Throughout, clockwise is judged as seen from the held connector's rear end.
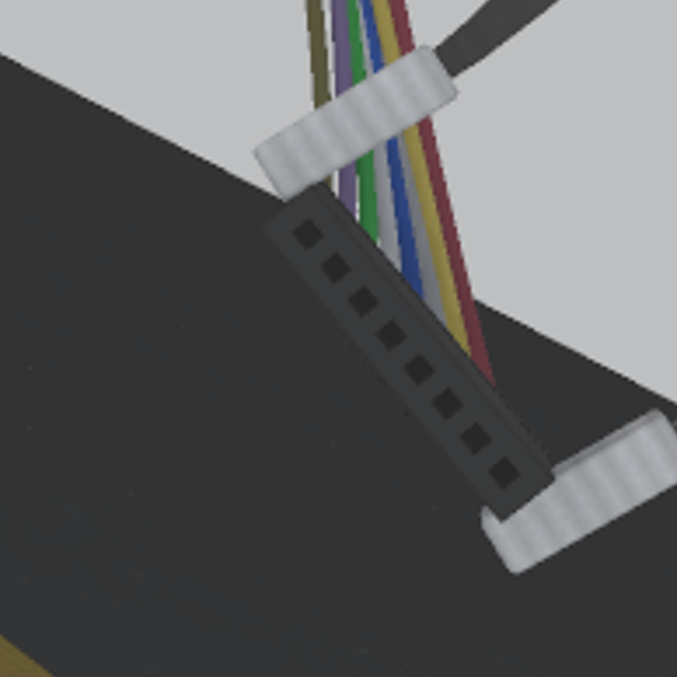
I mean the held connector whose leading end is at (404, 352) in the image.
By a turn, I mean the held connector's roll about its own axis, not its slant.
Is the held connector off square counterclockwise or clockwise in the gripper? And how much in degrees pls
Clockwise, 7.9°
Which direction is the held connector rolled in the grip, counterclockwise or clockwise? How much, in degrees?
Clockwise, 7.9°
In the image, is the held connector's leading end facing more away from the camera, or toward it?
Toward
